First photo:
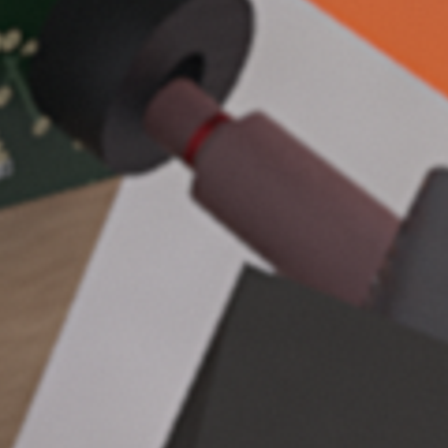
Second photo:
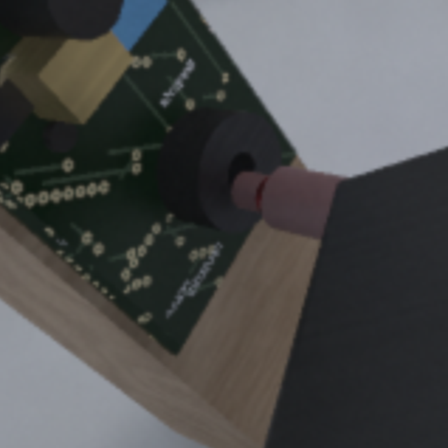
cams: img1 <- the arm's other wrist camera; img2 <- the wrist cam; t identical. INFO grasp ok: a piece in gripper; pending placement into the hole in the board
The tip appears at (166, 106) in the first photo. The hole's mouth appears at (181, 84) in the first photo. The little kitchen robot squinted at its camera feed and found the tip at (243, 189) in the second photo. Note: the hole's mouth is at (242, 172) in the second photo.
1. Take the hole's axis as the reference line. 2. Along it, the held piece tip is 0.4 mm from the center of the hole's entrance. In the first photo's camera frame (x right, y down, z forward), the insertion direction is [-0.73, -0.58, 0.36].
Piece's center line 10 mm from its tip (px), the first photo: (288, 205)
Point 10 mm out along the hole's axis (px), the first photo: (306, 175)
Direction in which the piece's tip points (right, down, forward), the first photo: [-0.72, -0.61, 0.33]
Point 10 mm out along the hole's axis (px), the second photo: (314, 185)
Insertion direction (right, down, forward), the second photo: [-0.81, -0.09, 0.58]
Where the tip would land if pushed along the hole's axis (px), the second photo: (240, 188)
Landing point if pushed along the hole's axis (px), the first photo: (160, 103)

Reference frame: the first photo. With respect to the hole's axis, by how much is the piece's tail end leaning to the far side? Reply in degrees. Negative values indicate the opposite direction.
1

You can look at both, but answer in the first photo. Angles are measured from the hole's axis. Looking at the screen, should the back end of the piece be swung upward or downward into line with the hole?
upward

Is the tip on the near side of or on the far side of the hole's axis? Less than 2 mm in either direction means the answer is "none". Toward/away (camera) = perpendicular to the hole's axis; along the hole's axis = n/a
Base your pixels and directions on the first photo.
none
